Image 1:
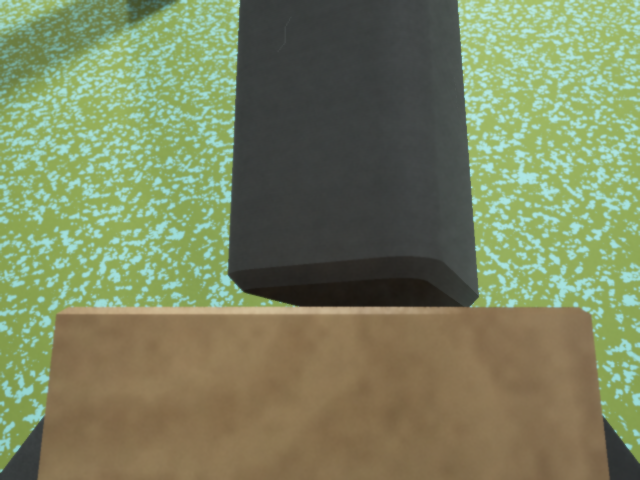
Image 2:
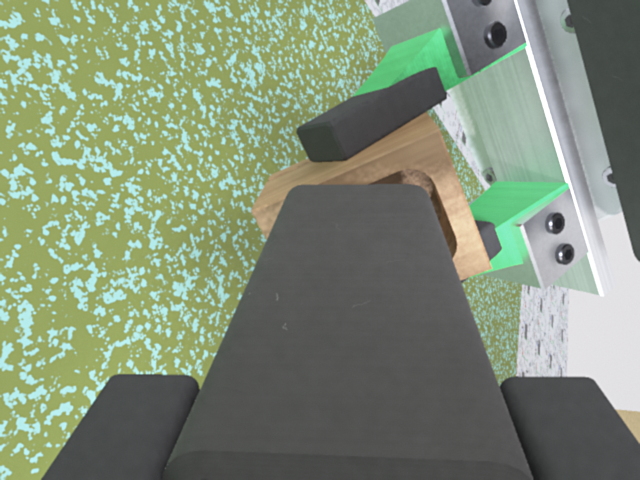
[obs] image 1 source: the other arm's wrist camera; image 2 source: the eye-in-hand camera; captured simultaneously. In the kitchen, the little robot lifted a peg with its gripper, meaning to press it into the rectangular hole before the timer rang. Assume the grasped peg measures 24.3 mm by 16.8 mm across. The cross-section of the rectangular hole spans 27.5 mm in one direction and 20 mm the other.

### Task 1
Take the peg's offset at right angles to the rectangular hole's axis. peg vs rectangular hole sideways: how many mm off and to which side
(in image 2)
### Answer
3 mm, left

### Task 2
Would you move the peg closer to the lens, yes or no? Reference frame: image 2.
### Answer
No

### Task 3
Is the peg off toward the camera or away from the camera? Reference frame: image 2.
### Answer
toward the camera

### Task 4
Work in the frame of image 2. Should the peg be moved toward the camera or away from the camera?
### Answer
away from the camera

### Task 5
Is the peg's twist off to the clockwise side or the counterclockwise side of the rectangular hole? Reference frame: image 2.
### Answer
clockwise

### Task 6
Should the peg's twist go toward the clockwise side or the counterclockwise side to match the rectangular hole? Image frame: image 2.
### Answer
counterclockwise
